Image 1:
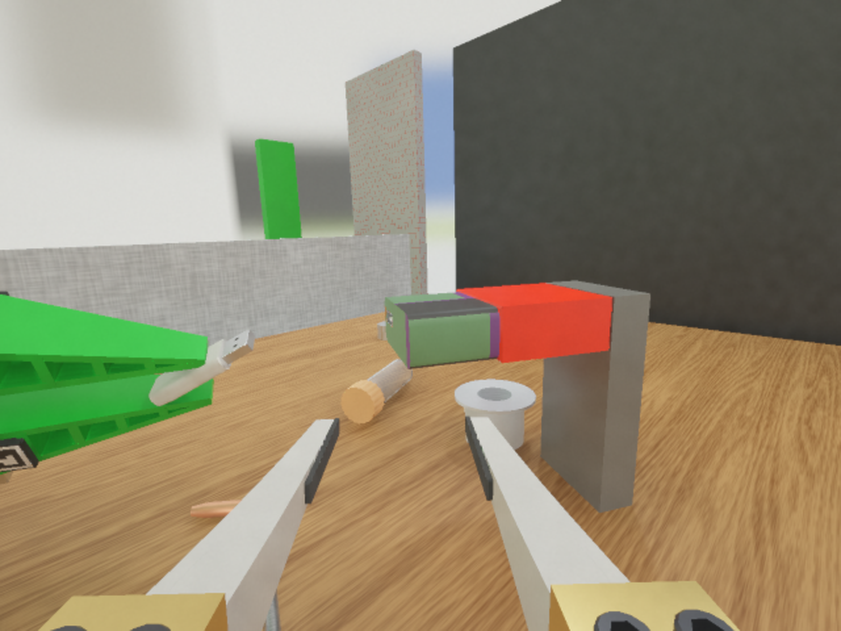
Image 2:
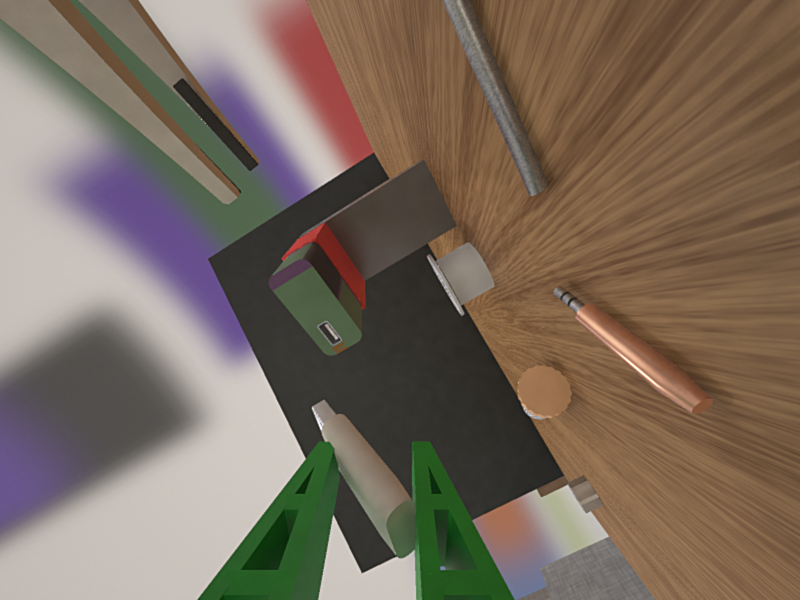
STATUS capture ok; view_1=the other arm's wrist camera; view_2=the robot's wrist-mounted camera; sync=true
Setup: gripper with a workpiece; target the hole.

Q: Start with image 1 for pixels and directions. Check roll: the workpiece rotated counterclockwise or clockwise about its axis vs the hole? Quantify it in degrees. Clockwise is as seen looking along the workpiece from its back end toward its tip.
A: Clockwise, 18 deg
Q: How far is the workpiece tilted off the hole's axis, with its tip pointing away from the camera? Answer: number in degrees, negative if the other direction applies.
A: -16
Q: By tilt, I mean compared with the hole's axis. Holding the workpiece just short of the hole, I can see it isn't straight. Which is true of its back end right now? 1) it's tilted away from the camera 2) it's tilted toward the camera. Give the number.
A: 1
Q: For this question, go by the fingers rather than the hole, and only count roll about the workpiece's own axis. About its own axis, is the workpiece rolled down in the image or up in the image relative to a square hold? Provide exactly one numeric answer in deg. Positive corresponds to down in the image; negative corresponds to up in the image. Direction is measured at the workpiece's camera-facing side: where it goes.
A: -14
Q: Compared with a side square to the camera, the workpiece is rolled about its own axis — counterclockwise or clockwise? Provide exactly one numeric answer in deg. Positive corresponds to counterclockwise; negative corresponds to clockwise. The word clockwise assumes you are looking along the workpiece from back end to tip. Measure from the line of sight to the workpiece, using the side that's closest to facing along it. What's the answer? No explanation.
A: -25
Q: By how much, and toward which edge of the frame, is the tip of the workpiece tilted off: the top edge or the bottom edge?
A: 24° toward the top edge
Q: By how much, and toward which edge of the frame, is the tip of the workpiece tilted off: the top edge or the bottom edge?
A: 24° toward the top edge
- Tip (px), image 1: [251, 339]
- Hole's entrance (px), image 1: [389, 318]
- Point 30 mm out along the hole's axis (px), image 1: [322, 324]
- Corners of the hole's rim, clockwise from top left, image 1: [386, 310], [392, 315], [392, 326], [387, 321]
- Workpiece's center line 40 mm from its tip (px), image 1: [169, 385]
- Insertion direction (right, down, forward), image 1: [0.96, -0.08, 0.25]
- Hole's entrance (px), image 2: [329, 333]
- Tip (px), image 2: [323, 417]
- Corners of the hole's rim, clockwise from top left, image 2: [318, 326], [326, 321], [341, 340], [332, 345]
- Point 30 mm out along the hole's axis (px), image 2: [323, 368]
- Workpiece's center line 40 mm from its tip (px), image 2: [391, 511]
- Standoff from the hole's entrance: 60 mm
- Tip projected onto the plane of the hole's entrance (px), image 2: [336, 329]
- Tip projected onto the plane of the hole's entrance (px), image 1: [390, 326]
